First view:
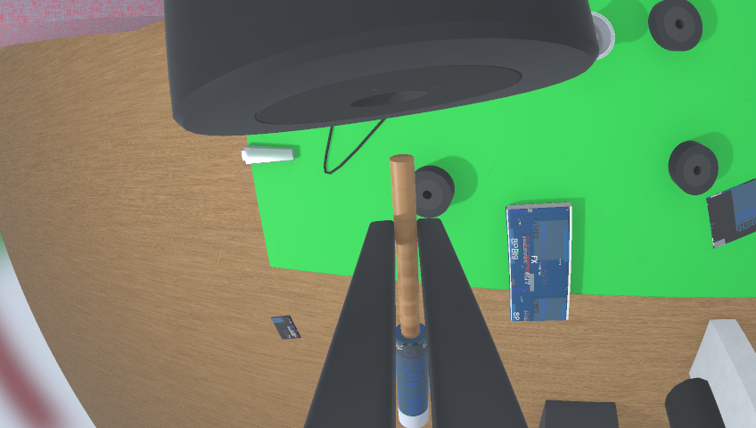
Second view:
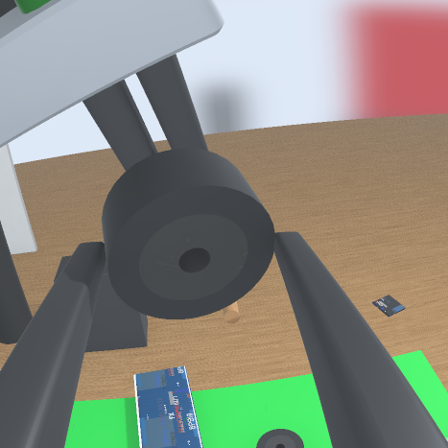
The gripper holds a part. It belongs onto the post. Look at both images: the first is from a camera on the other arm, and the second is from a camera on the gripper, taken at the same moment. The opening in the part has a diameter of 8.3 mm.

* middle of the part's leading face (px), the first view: [388, 99]
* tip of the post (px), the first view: [401, 158]
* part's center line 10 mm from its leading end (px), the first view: [374, 12]
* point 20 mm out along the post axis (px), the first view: [396, 80]
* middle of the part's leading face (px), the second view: [177, 215]
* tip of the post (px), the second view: [231, 317]
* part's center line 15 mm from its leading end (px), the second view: [189, 247]
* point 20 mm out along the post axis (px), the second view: [237, 347]
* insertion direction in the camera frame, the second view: [0.05, -0.36, 0.93]
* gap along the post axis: 26.8 mm
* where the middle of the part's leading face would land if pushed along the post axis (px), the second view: [178, 190]
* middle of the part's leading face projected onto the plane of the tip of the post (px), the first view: [402, 298]
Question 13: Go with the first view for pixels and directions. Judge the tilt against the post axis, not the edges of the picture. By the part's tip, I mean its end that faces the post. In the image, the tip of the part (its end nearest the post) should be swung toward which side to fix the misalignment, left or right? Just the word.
left
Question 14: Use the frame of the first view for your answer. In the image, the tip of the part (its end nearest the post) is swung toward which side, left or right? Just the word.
right
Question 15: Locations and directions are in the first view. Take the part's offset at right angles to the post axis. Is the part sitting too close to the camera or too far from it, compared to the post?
Too close
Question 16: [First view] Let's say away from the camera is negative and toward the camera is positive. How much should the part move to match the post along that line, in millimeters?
-55.8 mm
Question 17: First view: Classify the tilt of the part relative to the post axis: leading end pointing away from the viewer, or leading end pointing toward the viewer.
toward
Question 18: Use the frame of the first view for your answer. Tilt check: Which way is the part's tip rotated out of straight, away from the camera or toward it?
The tip is rotated 19.5° toward the camera.
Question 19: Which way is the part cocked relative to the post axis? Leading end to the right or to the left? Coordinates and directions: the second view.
left
